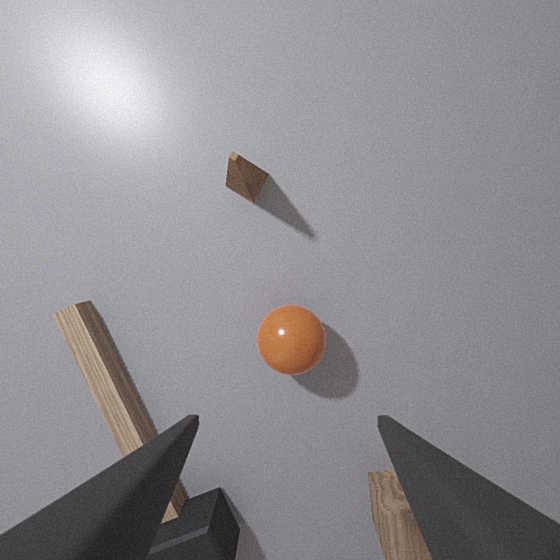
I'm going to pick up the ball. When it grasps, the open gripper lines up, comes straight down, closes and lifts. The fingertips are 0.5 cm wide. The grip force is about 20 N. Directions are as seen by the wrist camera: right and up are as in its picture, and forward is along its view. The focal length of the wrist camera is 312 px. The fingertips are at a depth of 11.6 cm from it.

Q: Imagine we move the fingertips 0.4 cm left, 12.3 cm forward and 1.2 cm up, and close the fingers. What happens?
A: It slips out of the fingers as they lift.

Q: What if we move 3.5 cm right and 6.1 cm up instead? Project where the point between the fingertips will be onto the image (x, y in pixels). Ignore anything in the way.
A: (382, 256)

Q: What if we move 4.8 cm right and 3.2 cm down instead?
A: (418, 507)

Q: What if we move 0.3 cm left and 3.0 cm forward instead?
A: (279, 391)

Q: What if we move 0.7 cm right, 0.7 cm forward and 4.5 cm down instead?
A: (304, 527)

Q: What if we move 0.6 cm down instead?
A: (287, 438)

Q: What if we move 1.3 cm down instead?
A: (287, 454)

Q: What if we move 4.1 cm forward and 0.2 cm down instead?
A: (285, 387)

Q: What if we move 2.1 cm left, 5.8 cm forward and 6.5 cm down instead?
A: (247, 491)
